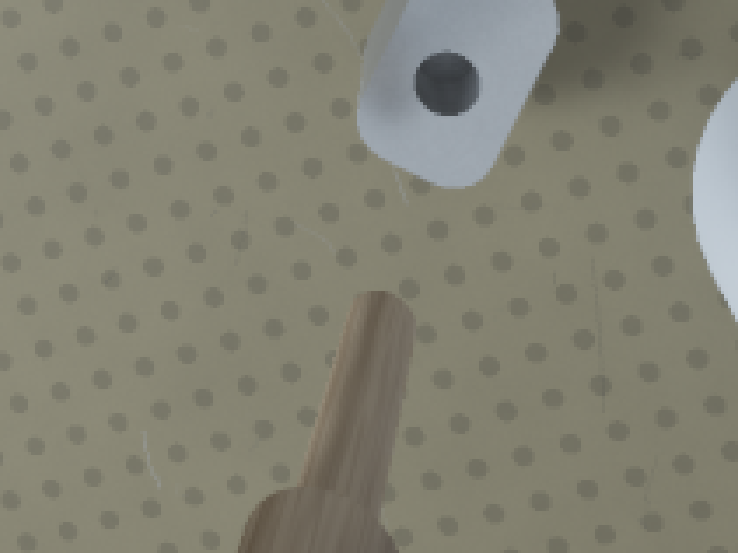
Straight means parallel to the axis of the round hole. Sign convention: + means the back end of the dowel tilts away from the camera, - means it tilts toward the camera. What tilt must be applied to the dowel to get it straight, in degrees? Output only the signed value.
-4
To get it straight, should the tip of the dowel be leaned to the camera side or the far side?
Lean it 4° to the far side.
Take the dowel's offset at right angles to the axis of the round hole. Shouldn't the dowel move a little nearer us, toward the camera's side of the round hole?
Yes
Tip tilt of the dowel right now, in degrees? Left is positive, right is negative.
-8°
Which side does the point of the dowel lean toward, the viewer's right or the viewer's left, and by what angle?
The viewer's right, 8°
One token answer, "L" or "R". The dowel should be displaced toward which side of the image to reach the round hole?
R
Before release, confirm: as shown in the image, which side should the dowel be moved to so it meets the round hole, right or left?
Right
